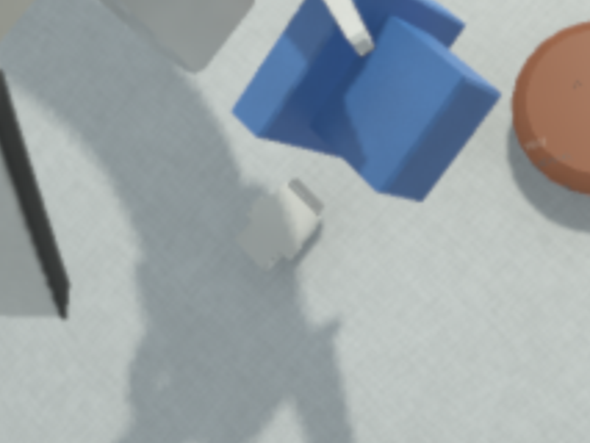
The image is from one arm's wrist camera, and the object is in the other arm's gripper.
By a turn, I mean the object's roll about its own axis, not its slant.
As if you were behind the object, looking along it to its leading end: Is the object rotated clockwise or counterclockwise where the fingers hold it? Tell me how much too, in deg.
clockwise, 19°

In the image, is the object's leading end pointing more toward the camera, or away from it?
toward
